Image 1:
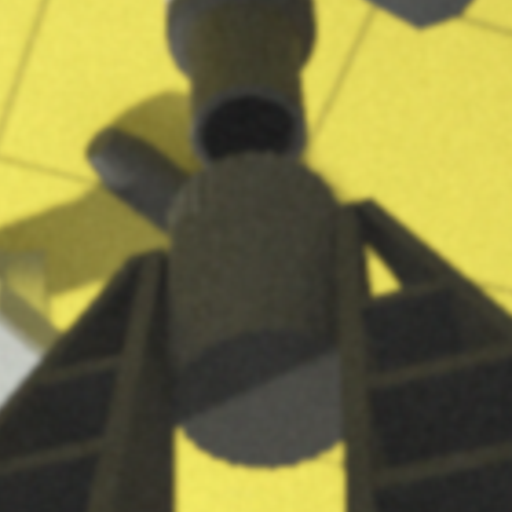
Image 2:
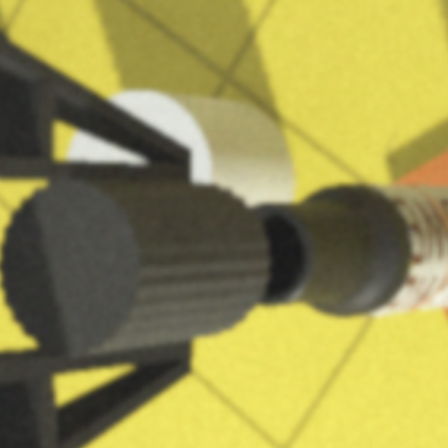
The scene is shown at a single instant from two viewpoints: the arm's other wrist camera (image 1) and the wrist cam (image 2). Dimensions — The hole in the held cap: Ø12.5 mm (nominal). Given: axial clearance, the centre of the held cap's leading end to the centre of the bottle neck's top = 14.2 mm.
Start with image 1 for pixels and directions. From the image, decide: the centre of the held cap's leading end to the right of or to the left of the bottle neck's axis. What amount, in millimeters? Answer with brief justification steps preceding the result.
Leading end at [255, 222], bottle neck at [249, 135]
Gap along the axis ≈ 14.2 mm
Pushed straight on, it lands at [248, 136]
Its miss has a component of 1.1 px to the left
Scale that way ≈ 9.89 px/mm
Offset = 1.1 / 9.89 = 0.1 mm
=> 0.1 mm left

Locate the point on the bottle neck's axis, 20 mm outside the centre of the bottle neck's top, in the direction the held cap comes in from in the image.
[259, 260]

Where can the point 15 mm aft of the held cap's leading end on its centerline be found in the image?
[263, 326]

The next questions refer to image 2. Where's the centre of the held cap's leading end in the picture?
[201, 259]

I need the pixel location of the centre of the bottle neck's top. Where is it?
[266, 254]

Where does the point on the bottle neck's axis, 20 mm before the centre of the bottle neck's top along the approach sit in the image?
[172, 259]

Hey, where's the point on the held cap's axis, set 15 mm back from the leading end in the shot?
[123, 263]

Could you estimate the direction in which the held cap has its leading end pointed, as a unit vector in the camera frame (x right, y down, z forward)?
[0.52, 0.00, 0.85]

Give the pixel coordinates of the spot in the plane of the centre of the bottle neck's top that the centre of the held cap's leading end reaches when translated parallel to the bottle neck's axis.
[266, 255]
